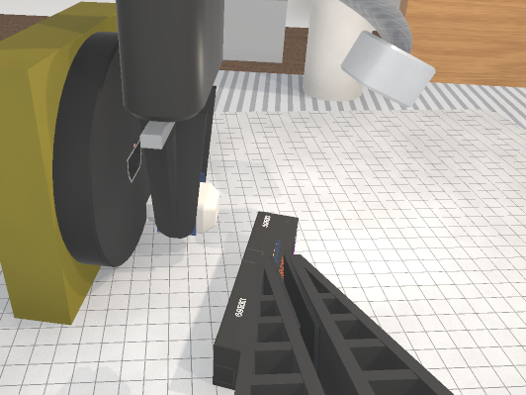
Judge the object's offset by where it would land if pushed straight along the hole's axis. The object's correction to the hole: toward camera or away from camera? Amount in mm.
Toward camera, 12.4 mm.
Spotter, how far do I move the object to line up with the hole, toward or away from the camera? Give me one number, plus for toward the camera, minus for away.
+12.4 mm
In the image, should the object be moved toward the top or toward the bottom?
Top
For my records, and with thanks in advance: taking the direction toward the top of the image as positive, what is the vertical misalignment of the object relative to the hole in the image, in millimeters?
-21.7 mm
